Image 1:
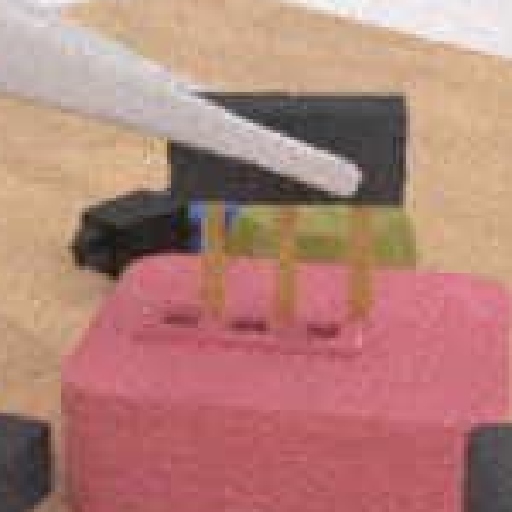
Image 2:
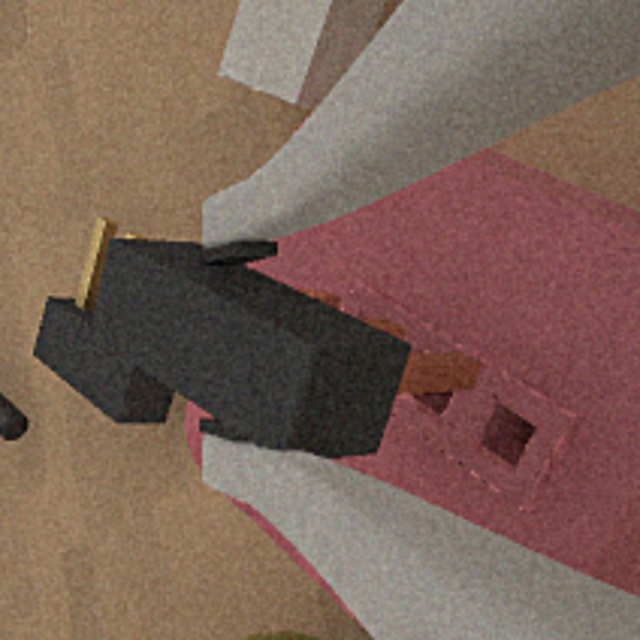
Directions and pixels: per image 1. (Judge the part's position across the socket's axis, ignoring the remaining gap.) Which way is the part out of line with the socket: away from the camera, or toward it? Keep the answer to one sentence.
It is out of line toward the camera.
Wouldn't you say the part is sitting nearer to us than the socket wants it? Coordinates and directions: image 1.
Yes
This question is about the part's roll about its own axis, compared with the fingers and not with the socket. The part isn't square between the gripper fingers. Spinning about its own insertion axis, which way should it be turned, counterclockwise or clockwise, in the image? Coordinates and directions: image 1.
counterclockwise
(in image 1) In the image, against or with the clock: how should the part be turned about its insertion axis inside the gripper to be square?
against the clock
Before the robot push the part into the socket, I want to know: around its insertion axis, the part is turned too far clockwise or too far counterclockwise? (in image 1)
Too far counterclockwise
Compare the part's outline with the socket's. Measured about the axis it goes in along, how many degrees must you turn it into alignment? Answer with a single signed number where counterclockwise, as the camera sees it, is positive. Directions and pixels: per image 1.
-6.4 degrees
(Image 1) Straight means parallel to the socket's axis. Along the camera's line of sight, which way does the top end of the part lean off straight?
Away from the camera
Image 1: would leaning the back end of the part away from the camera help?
no
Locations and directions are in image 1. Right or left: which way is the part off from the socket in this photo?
It's off to the right.
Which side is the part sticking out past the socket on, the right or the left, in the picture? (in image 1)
right
